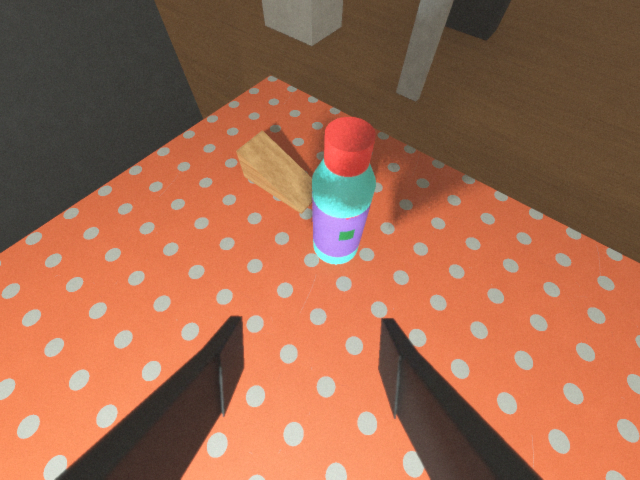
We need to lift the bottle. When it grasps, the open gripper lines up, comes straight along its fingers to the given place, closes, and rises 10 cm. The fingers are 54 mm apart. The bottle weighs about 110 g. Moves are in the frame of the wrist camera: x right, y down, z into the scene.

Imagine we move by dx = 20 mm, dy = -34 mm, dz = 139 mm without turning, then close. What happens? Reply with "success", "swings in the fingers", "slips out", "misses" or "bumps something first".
success

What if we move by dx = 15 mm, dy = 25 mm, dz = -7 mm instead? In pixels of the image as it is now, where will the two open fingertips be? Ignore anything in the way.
(277, 416) and (423, 418)

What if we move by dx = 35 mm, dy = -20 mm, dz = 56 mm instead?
(327, 274) and (417, 276)

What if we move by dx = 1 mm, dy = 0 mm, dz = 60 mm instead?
(271, 305) and (359, 307)

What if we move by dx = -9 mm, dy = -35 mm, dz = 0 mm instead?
(220, 254) and (356, 256)

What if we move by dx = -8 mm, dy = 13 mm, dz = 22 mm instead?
(239, 352) and (352, 354)

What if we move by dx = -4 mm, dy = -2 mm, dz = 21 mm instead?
(247, 321) and (361, 322)

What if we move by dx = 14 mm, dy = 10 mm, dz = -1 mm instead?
(278, 368) and (415, 370)
